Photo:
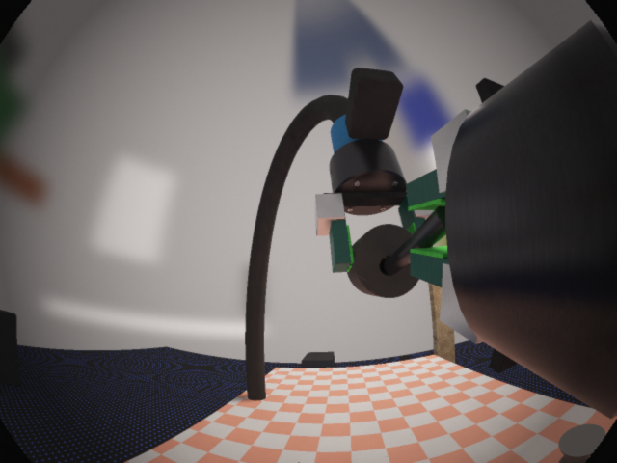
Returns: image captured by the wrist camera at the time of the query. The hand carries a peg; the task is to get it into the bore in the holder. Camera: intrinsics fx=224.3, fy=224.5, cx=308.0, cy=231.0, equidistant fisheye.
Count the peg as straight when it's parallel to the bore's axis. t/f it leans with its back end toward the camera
false

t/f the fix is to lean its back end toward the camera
true

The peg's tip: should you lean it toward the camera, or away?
away

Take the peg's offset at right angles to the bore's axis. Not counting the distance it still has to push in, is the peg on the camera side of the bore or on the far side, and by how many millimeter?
On the far side, 1 mm.

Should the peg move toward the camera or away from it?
toward

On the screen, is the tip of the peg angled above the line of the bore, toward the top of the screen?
No
